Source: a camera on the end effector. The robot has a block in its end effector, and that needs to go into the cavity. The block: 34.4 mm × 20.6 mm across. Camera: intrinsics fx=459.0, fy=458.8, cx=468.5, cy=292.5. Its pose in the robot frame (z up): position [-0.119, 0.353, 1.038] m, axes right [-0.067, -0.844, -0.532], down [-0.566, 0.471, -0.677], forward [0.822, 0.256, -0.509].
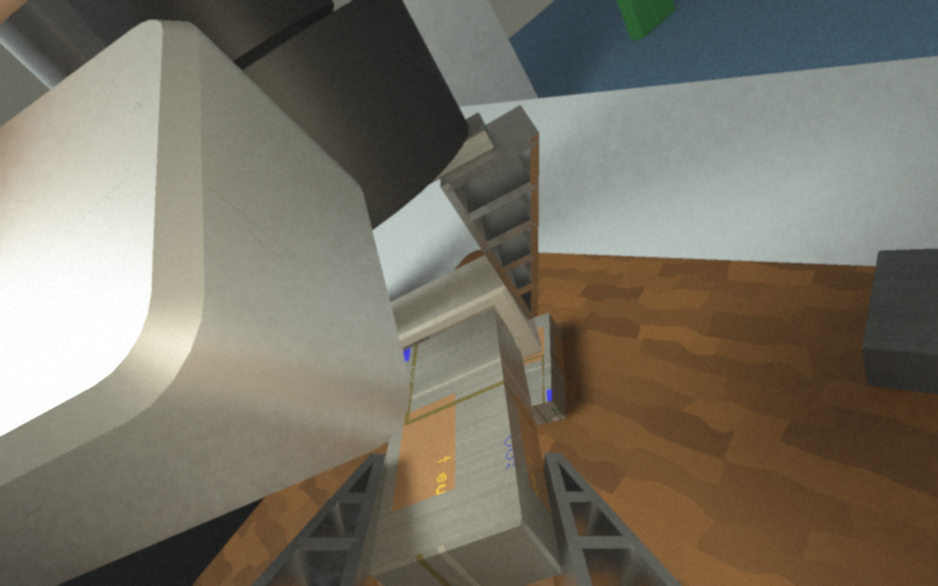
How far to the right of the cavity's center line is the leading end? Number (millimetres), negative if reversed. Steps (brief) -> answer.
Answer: Leading end at (462, 350), cavity at (462, 349)
Gap along the axis ≈ 2.8 mm
Pushed straight in, it lands at (462, 345)
Its miss has a component of 0.3 px to the right
Scale that way ≈ 2.88 px/mm
Offset = 0.3 / 2.88 = 0.1 mm
=> 0.1
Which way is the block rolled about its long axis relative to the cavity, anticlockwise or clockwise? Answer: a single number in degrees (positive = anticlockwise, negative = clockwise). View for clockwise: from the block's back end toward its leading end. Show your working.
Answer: Across its leading end, its midline runs from (421, 369) to (505, 331)
Matched to the cavity, that would run from (421, 369) to (505, 331)
So it's rolled about 0°
=> 0
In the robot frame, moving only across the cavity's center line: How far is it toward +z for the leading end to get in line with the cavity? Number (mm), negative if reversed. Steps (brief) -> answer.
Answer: Move to the right ≈ -0.1 mm, along [-0.05, -0.85, -0.53]
Move away from the viewer ≈ 1.9 mm, along [-0.07, 0.53, -0.84]
z: -0.1 × -0.53 + 1.9 × -0.84 = -1.5 mm
=> -1.5
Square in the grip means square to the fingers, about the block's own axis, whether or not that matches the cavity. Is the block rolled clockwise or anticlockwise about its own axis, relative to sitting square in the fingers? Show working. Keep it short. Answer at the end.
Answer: Across its leading end, its midline runs from (421, 369) to (505, 331)
Square in the fingers, that would run from (414, 351) to (510, 349)
So it's rolled about 29° anticlockwise
=> anticlockwise
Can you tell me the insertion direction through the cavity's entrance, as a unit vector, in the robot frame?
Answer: [1.00, 0.00, -0.09]
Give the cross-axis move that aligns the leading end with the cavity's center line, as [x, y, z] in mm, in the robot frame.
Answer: [-0.1, 1.1, -1.5]
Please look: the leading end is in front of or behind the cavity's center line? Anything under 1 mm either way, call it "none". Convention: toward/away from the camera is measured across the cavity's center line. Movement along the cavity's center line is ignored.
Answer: in front
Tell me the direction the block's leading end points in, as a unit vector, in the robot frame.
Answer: [1.00, 0.00, -0.09]
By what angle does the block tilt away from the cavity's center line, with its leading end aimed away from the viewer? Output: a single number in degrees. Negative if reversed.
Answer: 0
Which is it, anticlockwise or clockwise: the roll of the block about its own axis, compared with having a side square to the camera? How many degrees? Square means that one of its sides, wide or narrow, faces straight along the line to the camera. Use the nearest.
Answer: anticlockwise, 28°
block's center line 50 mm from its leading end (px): (465, 474)
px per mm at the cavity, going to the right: 2.9
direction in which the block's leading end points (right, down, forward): [-0.02, -0.50, 0.86]
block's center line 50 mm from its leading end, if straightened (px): (464, 474)
